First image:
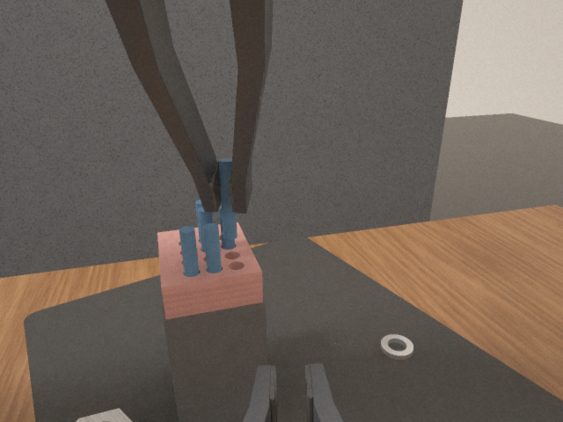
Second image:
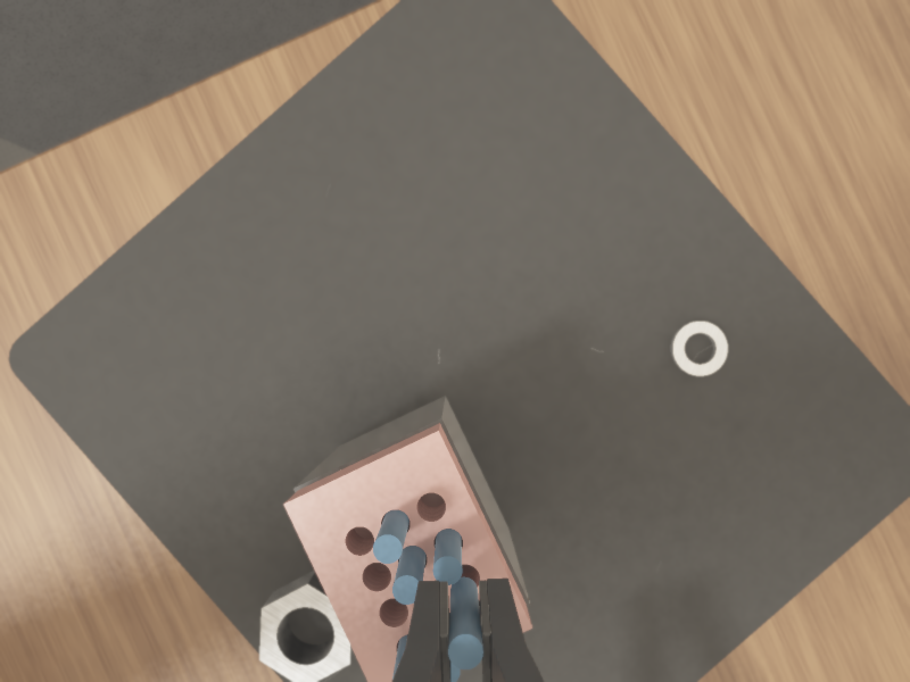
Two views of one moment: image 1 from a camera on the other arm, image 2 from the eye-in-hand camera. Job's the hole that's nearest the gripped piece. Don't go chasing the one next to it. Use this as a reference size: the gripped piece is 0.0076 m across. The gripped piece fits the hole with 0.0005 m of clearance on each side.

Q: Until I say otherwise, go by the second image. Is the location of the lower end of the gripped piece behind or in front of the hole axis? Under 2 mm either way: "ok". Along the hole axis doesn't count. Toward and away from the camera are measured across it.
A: ok
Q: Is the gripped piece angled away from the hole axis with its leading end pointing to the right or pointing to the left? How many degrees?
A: 0.2° right
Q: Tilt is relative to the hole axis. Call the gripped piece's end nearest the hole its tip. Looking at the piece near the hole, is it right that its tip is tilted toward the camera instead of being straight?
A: No
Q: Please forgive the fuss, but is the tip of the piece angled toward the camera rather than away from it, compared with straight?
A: No
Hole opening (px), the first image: [232, 255]
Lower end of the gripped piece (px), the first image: [230, 236]
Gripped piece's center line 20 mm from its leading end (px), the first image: [228, 202]
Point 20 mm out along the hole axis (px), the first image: [230, 222]
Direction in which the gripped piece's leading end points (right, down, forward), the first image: [0.01, 0.93, 0.37]
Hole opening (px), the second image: [465, 578]
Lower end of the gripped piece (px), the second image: [464, 590]
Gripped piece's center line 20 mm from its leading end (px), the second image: [464, 615]
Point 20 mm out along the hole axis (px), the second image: [466, 604]
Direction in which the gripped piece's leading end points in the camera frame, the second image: [0.01, 0.05, 1.00]
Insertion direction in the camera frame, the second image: [0.01, 0.00, 1.00]
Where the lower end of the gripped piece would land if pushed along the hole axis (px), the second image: [463, 577]
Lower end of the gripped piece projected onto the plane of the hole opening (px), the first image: [231, 254]
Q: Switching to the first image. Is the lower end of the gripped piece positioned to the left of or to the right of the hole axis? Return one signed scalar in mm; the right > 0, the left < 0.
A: 0
